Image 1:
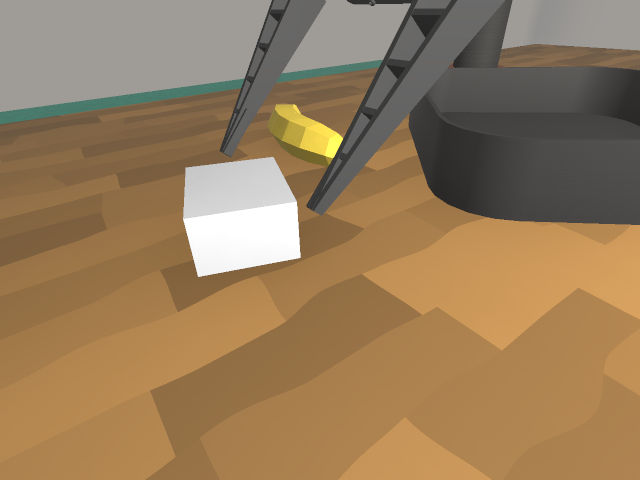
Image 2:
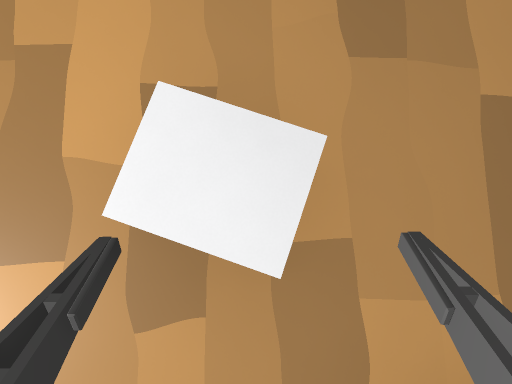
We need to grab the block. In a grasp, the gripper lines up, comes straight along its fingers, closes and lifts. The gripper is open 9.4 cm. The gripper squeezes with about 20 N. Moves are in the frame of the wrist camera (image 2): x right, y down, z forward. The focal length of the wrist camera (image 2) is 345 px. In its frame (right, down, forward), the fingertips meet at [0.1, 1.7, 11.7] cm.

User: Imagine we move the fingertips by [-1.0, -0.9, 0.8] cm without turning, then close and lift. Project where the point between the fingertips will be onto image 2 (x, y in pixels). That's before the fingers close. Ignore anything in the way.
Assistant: [232, 212]

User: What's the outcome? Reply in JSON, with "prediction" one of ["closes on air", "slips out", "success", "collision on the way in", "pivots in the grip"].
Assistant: {"prediction": "success"}

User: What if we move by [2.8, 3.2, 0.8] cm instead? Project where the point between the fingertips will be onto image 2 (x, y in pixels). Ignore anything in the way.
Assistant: [338, 327]

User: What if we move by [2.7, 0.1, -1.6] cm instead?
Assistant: [353, 251]
